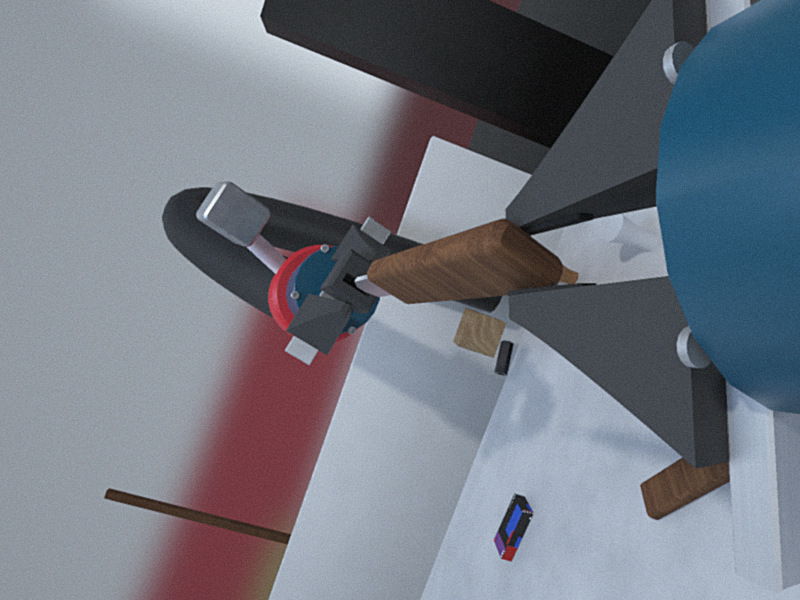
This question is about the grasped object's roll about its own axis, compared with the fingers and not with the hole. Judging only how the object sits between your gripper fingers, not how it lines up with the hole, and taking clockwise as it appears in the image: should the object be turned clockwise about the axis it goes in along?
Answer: No

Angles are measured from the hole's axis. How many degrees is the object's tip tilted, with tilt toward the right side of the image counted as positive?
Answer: -6.6°

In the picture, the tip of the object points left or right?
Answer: left

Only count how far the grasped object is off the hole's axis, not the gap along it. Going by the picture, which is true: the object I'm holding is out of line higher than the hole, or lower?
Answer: lower

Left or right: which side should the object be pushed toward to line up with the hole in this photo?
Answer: right
